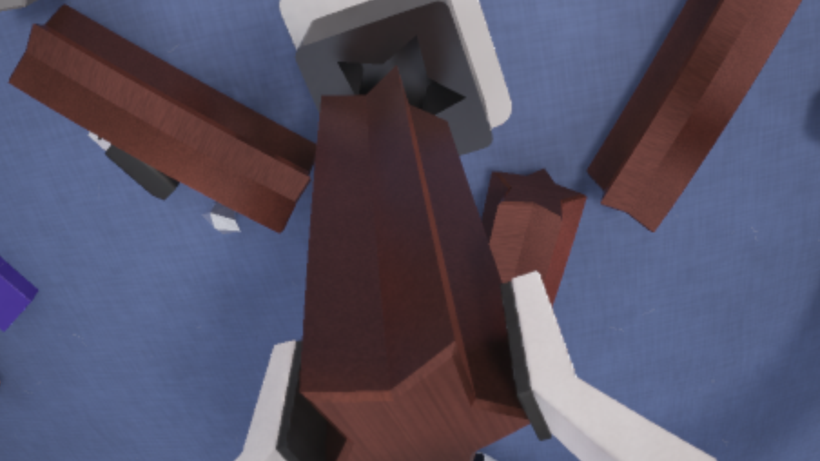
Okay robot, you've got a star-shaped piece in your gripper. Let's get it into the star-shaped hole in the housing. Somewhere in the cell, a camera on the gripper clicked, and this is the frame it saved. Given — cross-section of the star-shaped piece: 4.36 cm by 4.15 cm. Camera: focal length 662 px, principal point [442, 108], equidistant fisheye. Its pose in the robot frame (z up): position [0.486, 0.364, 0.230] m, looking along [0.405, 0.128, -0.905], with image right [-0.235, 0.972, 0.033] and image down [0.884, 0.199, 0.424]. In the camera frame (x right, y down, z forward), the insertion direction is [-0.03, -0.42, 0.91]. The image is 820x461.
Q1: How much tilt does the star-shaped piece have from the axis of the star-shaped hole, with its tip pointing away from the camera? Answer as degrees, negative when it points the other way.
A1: +3

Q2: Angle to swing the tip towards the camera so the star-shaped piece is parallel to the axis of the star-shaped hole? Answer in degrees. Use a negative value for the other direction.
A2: +3

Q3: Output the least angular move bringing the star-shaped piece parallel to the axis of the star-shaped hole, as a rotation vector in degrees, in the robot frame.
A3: [5, 3, 0]

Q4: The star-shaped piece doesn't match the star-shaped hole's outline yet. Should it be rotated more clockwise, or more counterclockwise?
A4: It should be rotated more clockwise.

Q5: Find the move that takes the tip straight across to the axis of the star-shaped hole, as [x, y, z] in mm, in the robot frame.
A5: [-2.9, 4.4, 0.0]

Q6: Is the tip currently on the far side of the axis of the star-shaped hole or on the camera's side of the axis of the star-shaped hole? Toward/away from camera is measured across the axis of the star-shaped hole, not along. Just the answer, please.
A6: Far side

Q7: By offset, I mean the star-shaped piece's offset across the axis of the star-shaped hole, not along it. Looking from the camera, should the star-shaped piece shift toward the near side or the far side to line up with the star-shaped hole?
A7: Near side

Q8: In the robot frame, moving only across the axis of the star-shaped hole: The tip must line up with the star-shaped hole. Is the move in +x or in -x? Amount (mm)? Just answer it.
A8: -x, 2.9 mm

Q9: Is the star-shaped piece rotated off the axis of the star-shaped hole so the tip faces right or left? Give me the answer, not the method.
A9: Left

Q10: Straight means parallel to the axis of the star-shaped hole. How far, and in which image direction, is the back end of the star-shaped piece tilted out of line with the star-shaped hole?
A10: 5° to the right

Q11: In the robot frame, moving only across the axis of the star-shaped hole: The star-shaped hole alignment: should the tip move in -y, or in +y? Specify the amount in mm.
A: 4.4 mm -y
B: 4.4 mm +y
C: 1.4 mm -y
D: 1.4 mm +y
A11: B

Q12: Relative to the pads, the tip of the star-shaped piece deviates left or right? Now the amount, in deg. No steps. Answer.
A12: Left, 6°

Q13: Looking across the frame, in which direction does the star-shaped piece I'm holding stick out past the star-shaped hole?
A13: To the left.

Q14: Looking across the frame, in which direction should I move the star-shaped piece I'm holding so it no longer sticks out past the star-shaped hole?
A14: To the right.

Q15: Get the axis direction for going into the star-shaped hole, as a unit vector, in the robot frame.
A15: [0.00, 0.00, -1.00]
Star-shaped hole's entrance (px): [396, 99]
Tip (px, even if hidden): [380, 125]
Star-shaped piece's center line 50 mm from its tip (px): [388, 201]
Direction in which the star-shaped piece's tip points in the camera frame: [-0.13, -0.39, 0.91]
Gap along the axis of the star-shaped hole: 18.0 mm
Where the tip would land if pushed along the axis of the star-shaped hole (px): [382, 103]
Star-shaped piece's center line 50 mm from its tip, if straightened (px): [371, 207]
